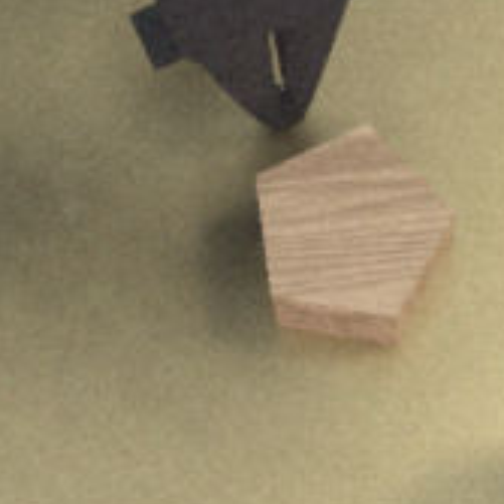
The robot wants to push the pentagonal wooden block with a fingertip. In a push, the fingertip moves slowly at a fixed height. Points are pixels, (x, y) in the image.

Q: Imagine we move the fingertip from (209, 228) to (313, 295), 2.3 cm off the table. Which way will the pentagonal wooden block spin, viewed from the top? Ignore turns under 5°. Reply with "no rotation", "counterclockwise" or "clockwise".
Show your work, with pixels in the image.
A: In the image, it goes mostly right.
The center of mass is at (351, 240).
The push's line passes below the center of mass.
Pushing right, below the center of mass, turns it counterclockwise.
Answer: counterclockwise
